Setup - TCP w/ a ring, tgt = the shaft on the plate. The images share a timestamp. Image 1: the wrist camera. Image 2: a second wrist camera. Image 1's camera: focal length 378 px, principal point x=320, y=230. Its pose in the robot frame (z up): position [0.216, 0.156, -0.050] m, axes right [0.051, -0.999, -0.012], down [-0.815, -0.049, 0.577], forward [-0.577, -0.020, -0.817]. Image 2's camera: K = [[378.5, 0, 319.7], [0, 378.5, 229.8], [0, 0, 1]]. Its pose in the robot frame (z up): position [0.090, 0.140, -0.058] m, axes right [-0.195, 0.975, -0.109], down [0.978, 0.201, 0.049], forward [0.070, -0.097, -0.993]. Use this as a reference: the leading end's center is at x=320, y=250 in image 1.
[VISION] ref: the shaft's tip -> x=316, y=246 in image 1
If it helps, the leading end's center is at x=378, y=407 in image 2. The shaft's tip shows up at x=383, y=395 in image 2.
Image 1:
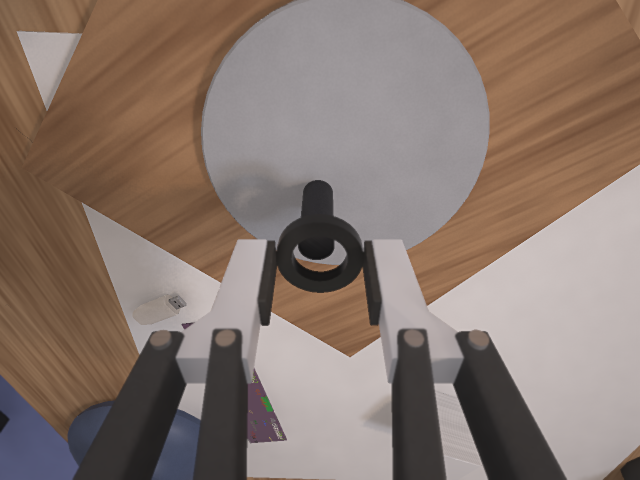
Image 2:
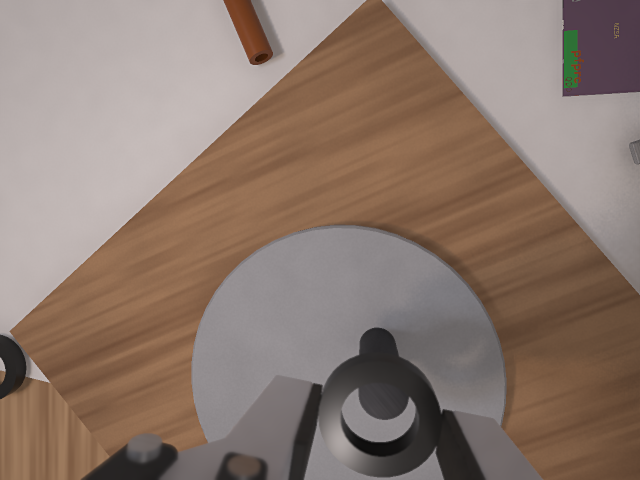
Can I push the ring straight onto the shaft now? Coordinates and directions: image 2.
Not yet. Swing the ring's rear end 3° toward the camera, pivoting on its leading end. Then guide it straight on.
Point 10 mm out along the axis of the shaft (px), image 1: x=315, y=264
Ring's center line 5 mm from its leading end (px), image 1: x=319, y=259
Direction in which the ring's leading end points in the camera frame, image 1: [0.03, -0.54, 0.84]
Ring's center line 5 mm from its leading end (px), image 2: x=379, y=419
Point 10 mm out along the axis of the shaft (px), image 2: x=386, y=416
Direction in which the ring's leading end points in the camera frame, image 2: [0.10, -0.09, 0.99]
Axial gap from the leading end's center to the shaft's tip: 4.0 mm
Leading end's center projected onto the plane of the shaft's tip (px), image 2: x=377, y=399
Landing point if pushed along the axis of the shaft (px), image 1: x=320, y=243
